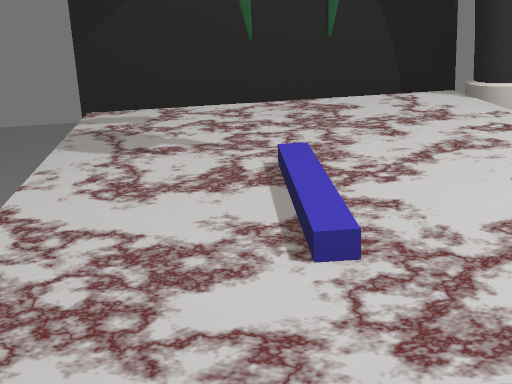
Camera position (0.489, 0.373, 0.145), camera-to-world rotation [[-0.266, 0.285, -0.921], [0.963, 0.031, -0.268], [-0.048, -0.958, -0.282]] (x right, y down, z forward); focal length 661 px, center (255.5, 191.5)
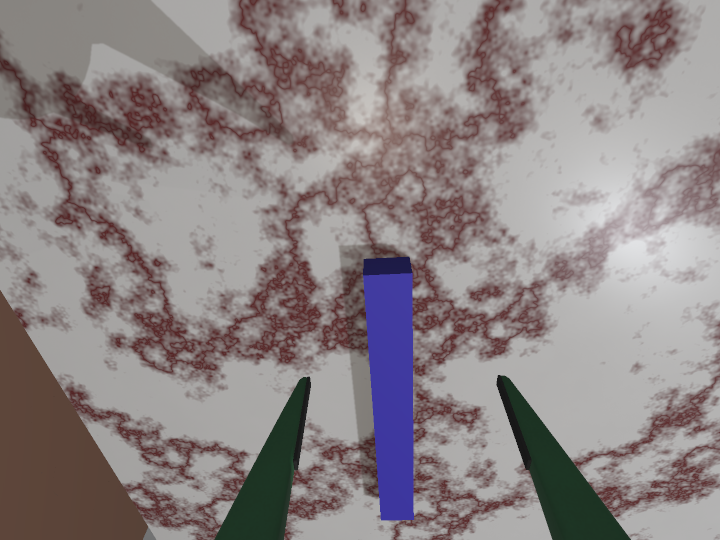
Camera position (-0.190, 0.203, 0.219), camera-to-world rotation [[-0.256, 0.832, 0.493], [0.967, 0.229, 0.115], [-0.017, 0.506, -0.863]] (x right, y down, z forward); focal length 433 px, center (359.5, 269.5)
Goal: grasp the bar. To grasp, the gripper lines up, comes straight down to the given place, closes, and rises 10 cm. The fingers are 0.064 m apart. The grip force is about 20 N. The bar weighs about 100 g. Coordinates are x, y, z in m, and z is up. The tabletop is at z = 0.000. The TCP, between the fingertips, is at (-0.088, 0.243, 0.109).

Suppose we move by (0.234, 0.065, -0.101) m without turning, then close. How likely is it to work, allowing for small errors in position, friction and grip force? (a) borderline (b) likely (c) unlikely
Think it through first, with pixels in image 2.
Open fingertips: (344, 506) and (422, 506)
Their height above the table: 0.008 m
Way in: clear.
The fingers overlap it by 0.011 m from their tips.
Width at the pads: 0.026 m
Once gripped, the pads press on it head-on.
Weight: about 100 g
Center of mass: (392, 411), 0.115 m horizontally from the middle of where it's gripped
The pads can hold that.
Answer: b

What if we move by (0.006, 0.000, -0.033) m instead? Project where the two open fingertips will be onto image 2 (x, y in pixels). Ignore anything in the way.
(317, 333) and (470, 331)

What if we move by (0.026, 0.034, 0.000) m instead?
(384, 446) and (552, 446)

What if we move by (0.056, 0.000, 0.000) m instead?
(283, 476) and (440, 476)

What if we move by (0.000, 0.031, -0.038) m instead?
(391, 330) and (541, 328)

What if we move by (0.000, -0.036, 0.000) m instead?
(205, 359) and (395, 357)

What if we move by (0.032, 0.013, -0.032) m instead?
(332, 385) and (475, 384)

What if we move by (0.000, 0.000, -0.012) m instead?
(314, 356) and (488, 355)

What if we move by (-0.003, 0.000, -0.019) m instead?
(318, 339) and (487, 337)
